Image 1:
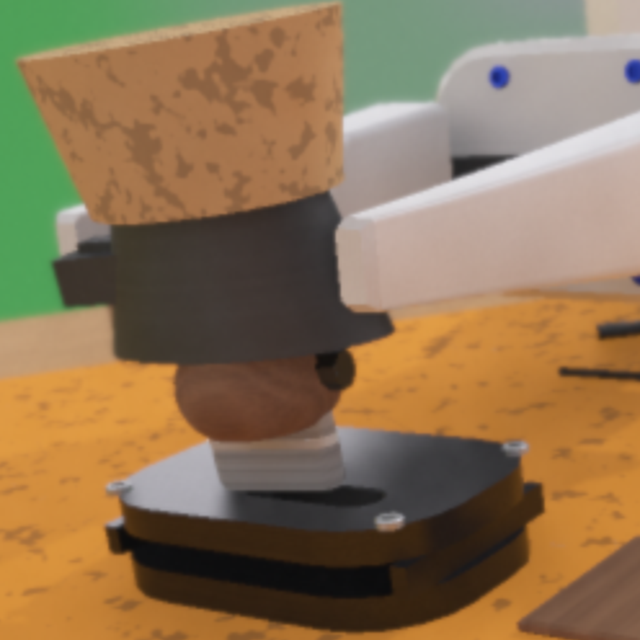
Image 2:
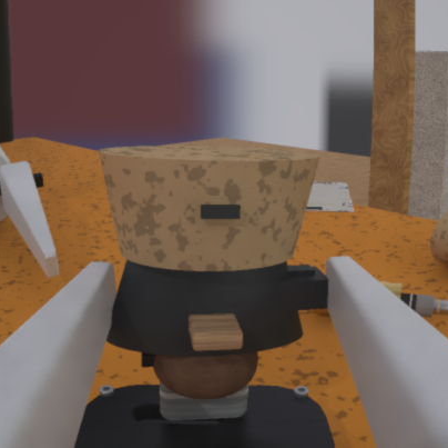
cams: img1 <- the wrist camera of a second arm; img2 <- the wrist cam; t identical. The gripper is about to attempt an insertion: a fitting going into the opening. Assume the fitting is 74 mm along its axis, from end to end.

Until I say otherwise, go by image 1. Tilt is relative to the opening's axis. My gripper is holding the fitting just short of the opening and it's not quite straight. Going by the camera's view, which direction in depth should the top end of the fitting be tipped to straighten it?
Away from the camera

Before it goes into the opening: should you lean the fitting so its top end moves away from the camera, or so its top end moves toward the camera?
away

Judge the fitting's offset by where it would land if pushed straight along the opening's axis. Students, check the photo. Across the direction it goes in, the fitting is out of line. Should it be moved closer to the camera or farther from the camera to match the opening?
Closer

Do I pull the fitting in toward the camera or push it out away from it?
Pull it in toward the camera, 5.2 mm.

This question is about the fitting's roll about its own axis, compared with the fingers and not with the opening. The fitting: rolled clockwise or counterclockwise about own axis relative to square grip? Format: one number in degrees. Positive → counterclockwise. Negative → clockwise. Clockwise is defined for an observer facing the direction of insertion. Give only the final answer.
8

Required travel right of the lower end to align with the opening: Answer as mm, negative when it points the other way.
4.8

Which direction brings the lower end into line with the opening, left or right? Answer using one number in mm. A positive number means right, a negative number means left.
4.8

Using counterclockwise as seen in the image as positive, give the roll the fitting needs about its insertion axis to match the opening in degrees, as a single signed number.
-8

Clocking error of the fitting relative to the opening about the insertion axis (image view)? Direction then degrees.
CCW 8 deg

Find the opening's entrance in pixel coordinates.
[314, 492]

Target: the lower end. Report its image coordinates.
[283, 483]

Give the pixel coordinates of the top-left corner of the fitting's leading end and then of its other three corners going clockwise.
[218, 489], [236, 477], [349, 477], [333, 490]

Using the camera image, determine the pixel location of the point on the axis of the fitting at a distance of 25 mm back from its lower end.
[249, 342]

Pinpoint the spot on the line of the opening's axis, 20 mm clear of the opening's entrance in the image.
[296, 376]

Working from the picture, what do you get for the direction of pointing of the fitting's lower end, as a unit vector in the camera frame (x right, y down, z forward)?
[0.17, 0.91, 0.38]

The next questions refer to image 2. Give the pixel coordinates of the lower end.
[203, 413]

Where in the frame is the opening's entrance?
[178, 413]

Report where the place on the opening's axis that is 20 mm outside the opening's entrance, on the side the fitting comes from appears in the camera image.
[176, 356]

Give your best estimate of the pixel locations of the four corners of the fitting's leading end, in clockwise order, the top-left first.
[162, 409], [241, 406], [245, 416], [163, 420]

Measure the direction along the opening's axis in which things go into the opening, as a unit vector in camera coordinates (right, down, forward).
[0.00, 0.99, 0.15]

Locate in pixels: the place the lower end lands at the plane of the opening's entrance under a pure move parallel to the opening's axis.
[203, 415]

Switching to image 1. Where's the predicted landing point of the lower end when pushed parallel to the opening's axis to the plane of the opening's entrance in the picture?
[284, 487]

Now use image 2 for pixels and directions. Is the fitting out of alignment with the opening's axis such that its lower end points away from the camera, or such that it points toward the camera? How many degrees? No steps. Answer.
4° toward

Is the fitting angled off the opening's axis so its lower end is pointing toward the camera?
yes
